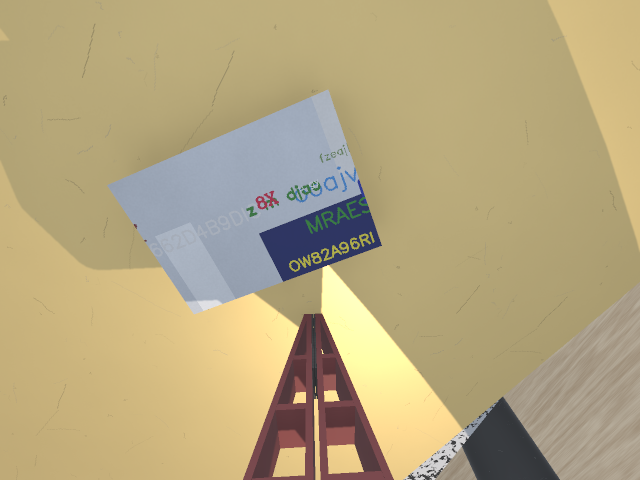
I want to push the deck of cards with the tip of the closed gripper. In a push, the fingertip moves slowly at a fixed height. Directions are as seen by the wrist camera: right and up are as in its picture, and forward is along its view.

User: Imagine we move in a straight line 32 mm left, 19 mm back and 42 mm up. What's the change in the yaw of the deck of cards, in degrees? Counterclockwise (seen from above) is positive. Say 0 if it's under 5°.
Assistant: -23
